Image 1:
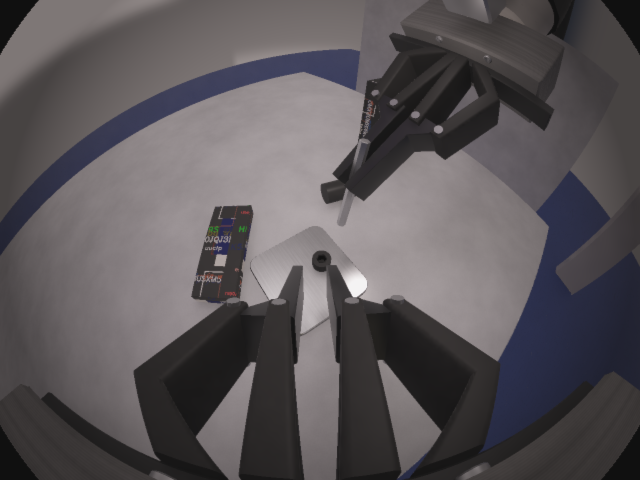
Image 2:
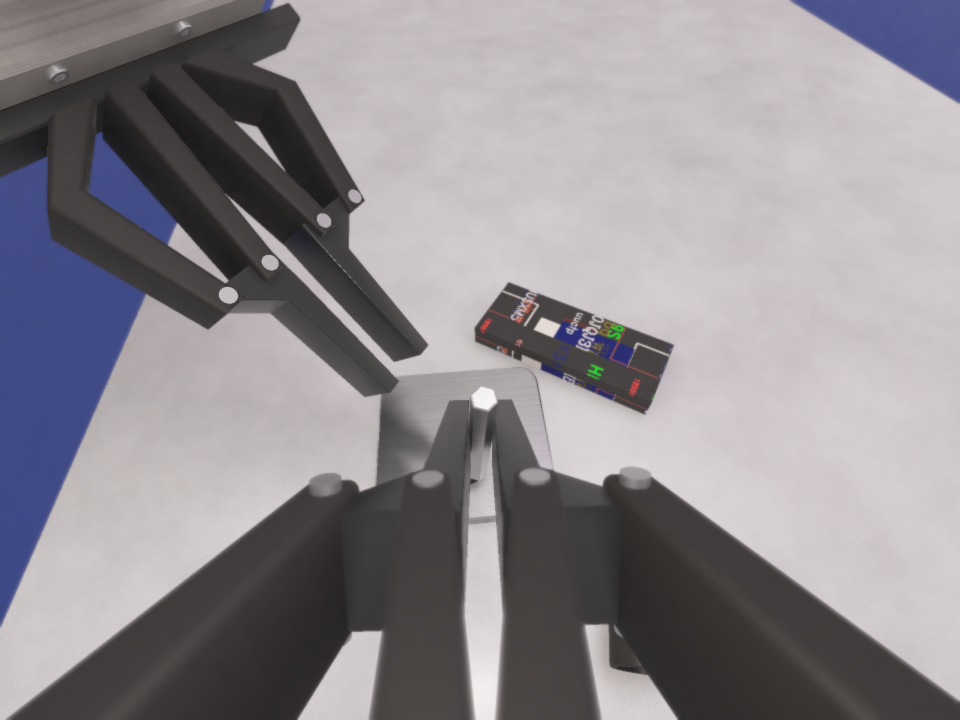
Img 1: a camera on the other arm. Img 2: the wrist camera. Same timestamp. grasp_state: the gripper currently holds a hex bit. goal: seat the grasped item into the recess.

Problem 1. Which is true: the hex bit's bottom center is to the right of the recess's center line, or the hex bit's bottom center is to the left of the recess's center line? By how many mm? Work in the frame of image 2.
3.2 mm right
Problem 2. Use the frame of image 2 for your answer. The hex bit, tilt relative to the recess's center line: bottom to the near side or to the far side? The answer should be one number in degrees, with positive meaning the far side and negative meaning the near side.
+9
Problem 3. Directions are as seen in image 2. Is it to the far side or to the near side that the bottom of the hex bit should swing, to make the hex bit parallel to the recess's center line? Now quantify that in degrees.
9° to the near side
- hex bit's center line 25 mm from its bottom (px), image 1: [349, 194]
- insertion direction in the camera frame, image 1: [-0.03, 0.55, 0.83]
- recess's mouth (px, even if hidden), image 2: [467, 458]
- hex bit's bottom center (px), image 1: [340, 223]
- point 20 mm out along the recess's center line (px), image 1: [322, 243]
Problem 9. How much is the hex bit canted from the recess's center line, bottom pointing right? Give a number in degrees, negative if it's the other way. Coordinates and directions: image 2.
-2
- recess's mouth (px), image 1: [321, 258]
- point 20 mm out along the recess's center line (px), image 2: [465, 433]
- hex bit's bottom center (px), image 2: [477, 471]
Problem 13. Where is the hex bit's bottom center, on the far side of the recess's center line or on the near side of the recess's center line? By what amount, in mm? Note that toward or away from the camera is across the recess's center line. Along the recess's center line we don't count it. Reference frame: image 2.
16.7 mm to the near side
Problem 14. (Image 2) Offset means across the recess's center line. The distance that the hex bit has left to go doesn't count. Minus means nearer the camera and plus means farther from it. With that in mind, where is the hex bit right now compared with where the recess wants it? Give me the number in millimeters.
-16.7 mm
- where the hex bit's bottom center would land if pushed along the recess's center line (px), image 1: [337, 244]
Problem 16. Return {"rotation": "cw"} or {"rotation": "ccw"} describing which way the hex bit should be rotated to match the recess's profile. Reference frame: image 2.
{"rotation": "ccw"}
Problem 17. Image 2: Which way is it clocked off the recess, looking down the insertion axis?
Clockwise
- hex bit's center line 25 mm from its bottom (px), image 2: [479, 449]
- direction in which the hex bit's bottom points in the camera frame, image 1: [-0.14, 0.64, 0.75]
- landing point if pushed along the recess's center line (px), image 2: [478, 500]
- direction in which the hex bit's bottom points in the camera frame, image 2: [-0.05, 0.48, 0.87]
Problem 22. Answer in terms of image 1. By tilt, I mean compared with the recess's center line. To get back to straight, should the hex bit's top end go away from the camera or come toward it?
Toward
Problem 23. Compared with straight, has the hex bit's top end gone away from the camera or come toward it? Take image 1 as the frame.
Away
